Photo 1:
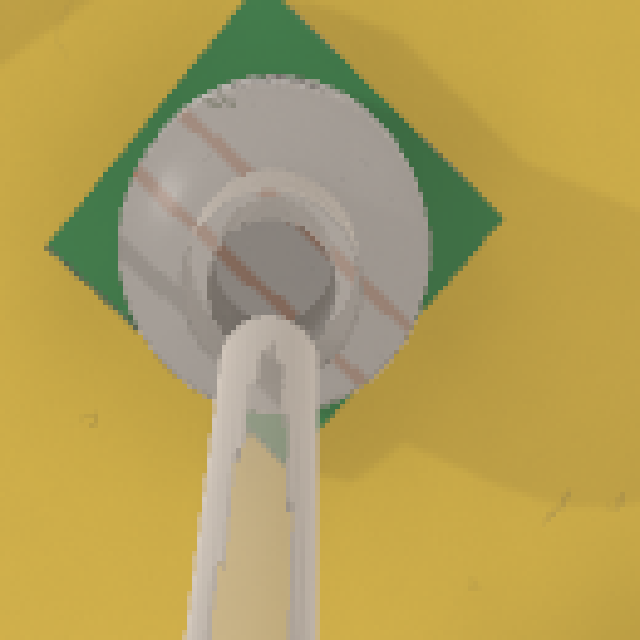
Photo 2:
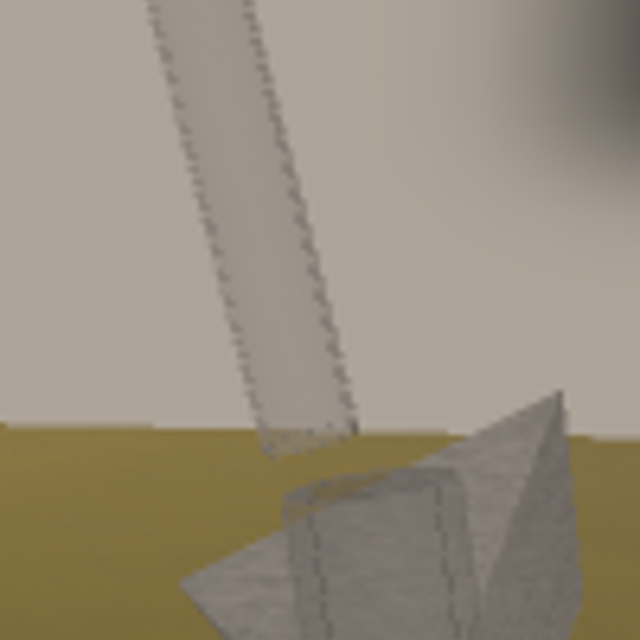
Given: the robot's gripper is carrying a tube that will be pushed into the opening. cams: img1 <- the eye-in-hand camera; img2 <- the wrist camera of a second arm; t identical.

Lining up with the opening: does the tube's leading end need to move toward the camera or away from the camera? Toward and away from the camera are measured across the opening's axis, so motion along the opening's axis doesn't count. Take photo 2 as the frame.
away

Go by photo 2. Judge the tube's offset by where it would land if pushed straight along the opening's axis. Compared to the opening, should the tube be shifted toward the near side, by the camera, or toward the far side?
Toward the far side, 4.5 mm.

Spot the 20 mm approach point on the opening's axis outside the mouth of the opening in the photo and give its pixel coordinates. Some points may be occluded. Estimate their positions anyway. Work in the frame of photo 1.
[269, 310]

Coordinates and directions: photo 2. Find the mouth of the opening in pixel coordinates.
[370, 484]

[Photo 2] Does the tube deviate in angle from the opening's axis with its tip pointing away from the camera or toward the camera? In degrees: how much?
5° away

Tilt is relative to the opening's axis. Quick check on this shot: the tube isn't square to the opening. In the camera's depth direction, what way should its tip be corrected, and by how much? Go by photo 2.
Toward the camera, 5°

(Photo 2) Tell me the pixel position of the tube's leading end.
[311, 440]

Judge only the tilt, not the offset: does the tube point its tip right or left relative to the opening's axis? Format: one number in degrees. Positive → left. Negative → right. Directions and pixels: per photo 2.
-6

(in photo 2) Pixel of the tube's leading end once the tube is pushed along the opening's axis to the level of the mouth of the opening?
[319, 498]

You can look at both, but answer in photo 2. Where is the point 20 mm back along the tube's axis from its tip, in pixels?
[263, 253]

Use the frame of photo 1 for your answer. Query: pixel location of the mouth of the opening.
[271, 288]

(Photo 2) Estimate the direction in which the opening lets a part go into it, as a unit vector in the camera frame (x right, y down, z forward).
[0.14, 0.99, 0.05]

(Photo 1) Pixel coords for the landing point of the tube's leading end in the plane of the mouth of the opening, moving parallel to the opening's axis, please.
[269, 358]

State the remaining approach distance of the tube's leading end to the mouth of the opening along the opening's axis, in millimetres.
6.1 mm

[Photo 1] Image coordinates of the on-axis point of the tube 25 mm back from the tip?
[264, 436]

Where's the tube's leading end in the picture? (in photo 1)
[269, 366]
